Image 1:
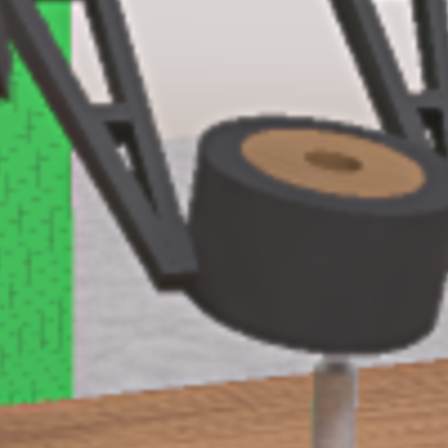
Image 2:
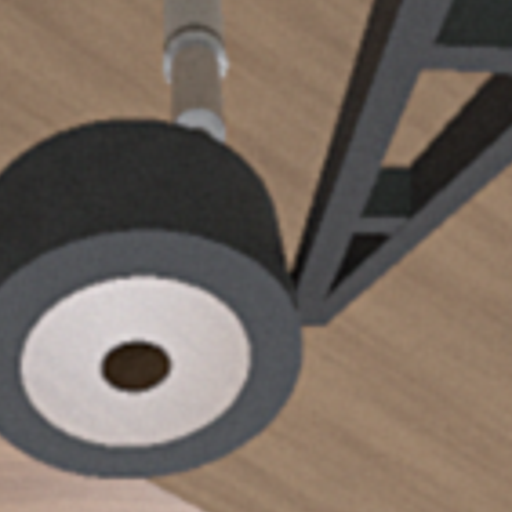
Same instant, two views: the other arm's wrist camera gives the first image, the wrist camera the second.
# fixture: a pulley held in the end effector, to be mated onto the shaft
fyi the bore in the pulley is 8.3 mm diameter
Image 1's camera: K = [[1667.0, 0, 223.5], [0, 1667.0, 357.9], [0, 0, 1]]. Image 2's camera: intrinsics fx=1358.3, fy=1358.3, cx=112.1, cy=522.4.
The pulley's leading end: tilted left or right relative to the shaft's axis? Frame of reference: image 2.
left

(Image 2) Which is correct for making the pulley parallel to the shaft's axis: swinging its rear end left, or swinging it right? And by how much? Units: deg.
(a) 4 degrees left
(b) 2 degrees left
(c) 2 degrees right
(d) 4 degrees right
a

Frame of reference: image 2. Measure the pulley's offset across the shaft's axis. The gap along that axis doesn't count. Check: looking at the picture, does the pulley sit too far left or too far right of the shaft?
Too far left

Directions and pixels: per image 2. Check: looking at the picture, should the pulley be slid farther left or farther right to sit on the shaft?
Farther right

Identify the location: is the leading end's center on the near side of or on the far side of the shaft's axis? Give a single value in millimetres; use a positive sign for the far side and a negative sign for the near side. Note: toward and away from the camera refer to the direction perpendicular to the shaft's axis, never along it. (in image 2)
8.0

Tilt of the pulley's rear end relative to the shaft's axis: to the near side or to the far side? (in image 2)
far side

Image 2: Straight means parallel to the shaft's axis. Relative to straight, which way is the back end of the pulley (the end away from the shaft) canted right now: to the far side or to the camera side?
Far side
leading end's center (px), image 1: (307, 298)
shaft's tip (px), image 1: (337, 357)
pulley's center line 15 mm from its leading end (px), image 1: (325, 202)
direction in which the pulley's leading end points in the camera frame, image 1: [-0.15, 0.89, 0.43]
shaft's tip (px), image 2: (198, 141)
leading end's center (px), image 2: (124, 248)
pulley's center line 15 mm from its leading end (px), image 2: (132, 330)
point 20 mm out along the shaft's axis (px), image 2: (201, 218)
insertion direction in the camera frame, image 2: [0.03, -0.66, 0.75]
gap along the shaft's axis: 12.6 mm
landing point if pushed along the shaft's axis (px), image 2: (126, 199)
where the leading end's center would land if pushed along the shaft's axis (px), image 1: (303, 380)
